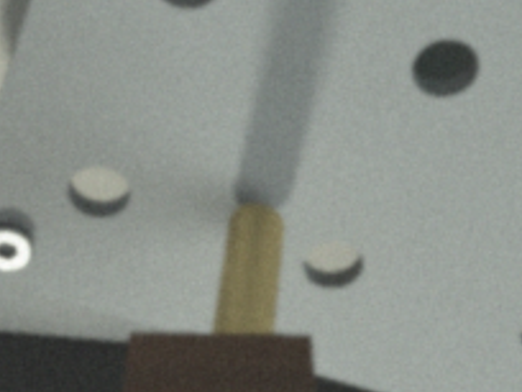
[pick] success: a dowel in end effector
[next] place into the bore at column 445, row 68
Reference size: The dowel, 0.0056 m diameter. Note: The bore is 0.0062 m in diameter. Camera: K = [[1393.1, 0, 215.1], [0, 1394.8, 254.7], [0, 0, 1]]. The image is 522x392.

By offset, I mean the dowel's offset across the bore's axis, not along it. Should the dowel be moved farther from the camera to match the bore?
No
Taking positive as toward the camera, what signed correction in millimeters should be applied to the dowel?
+14.2 mm
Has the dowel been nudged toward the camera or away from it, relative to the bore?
Away from it
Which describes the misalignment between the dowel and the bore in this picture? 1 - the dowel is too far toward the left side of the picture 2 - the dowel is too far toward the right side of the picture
1
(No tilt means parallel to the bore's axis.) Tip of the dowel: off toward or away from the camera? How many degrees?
Away, 2°
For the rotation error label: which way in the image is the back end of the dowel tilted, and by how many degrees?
Left, 5°
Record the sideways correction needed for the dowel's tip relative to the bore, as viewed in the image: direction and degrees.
Left, 5°
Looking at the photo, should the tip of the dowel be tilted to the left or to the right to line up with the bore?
To the left.
